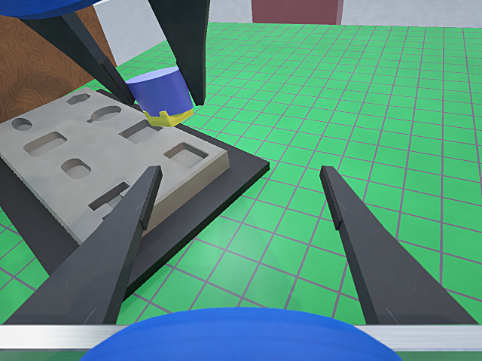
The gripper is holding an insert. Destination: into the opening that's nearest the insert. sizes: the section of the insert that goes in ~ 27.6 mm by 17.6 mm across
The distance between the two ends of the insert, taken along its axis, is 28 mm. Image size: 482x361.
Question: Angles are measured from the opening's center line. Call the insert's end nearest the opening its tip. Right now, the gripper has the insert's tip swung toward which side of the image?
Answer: Right

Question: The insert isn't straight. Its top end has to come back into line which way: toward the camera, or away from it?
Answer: toward

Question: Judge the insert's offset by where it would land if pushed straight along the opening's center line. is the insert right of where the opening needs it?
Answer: no

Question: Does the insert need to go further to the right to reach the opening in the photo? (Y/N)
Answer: Y

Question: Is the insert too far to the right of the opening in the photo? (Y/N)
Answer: N
